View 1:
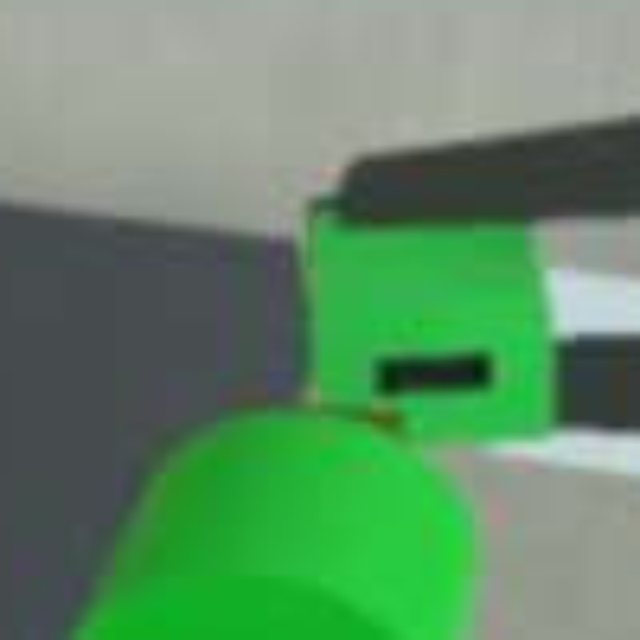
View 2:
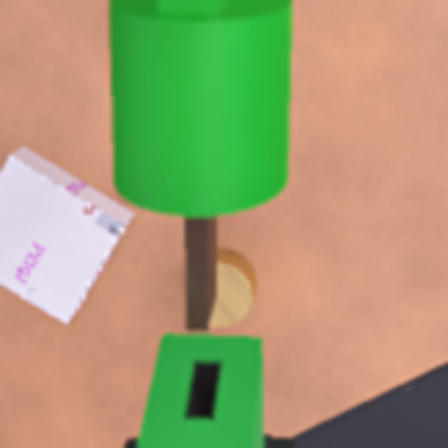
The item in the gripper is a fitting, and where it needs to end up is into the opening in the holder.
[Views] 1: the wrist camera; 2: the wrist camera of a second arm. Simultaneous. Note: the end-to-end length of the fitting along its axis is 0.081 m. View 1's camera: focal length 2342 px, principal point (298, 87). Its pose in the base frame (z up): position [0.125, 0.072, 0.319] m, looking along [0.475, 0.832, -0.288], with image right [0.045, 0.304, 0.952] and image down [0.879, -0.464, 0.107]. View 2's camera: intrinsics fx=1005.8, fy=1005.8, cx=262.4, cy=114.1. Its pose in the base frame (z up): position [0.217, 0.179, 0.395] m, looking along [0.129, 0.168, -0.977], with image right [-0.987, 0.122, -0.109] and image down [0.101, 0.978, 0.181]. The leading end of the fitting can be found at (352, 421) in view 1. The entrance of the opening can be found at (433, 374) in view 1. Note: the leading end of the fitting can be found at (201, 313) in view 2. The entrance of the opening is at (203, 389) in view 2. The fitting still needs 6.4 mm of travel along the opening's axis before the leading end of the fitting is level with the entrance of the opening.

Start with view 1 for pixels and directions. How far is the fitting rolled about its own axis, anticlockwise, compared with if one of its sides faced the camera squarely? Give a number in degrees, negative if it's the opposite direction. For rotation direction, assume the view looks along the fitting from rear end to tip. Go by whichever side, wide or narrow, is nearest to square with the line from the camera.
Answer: +19
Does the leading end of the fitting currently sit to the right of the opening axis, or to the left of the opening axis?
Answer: left
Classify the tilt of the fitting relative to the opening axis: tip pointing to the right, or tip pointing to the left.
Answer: right
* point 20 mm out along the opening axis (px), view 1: (451, 489)
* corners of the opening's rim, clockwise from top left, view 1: (373, 358), (492, 352), (493, 390), (375, 396)
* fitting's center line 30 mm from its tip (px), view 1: (284, 611)
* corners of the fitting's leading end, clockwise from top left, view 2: (196, 297), (216, 298), (207, 331), (186, 330)
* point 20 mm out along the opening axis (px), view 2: (197, 267)
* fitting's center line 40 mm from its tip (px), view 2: (201, 21)
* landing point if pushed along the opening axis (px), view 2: (203, 349)
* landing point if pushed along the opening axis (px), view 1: (350, 387)
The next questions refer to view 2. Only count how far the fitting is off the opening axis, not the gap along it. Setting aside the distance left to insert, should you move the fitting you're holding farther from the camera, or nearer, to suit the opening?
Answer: Nearer
